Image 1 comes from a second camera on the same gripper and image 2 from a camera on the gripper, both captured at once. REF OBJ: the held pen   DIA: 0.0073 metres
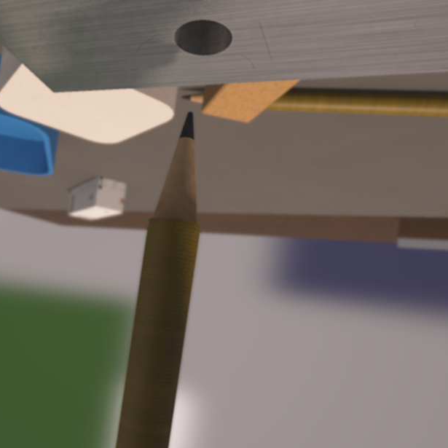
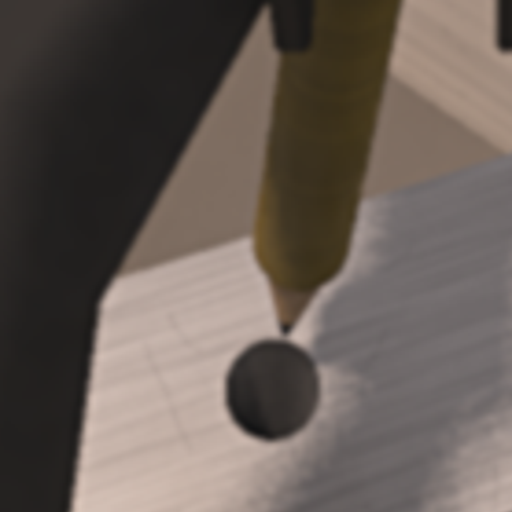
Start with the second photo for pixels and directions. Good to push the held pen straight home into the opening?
Yes. It's lined up and straight, so slide it straight in.
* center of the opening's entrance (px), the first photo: (202, 38)
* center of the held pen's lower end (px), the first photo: (190, 112)
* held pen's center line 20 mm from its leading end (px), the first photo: (169, 255)
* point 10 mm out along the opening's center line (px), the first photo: (192, 110)
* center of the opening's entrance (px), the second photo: (272, 388)
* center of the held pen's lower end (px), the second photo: (285, 332)
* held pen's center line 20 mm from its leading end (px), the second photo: (307, 211)
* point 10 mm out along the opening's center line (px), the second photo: (282, 335)
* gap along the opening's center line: 10 mm
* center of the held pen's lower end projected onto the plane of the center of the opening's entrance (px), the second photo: (275, 387)
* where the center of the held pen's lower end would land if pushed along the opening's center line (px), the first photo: (201, 39)
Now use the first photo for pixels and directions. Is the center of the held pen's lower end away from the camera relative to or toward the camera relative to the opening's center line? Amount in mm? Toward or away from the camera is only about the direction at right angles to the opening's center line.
0 mm
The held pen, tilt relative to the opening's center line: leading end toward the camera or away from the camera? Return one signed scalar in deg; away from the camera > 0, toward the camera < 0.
0
